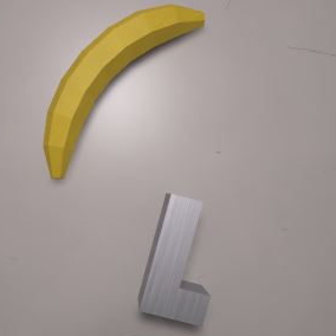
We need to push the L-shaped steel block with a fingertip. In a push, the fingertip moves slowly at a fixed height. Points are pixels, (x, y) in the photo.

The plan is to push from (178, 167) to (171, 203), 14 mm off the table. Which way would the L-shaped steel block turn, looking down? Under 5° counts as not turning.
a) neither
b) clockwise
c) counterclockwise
a
